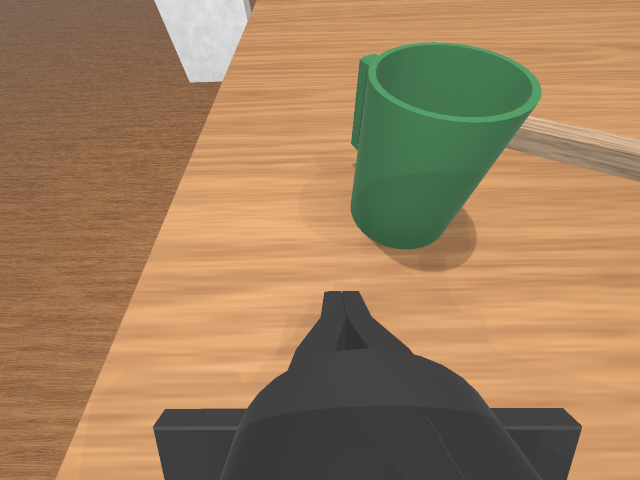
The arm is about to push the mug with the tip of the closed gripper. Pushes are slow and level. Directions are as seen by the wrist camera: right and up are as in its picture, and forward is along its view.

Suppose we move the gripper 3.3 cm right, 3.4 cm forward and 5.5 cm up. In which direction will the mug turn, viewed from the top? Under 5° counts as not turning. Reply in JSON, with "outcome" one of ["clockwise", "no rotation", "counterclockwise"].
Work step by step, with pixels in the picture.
The push goes from [341, 307] to [383, 218].
In the picture, it goes mostly up.
The center of mass is at [408, 161]. Projected to the push's height, it's at [396, 192].
The push's line passes through the center of mass.
Pushing up, through the center of mass, slides it with almost no turn.
Answer: {"outcome": "no rotation"}
